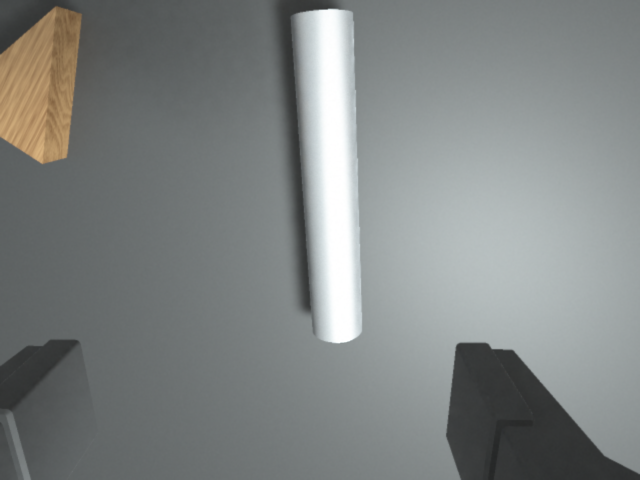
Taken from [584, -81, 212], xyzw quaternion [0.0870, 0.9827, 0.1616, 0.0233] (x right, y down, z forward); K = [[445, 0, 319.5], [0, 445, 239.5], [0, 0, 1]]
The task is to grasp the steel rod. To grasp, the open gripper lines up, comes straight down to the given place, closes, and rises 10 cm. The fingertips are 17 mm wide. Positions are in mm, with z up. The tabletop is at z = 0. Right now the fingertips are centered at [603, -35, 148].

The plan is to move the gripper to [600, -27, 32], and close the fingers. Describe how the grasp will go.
The fingers miss it, and close on air.
